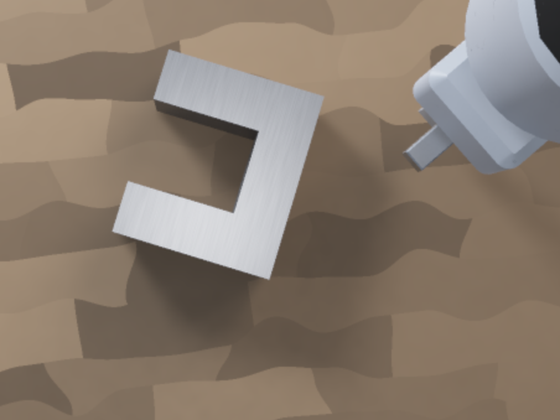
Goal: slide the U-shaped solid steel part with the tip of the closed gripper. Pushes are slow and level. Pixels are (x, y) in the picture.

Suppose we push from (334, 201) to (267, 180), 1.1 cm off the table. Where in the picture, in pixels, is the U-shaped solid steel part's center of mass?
(228, 170)

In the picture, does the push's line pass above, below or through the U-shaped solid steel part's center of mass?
Through it

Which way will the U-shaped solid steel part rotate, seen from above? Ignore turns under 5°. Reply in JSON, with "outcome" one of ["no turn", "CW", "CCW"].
{"outcome": "no turn"}
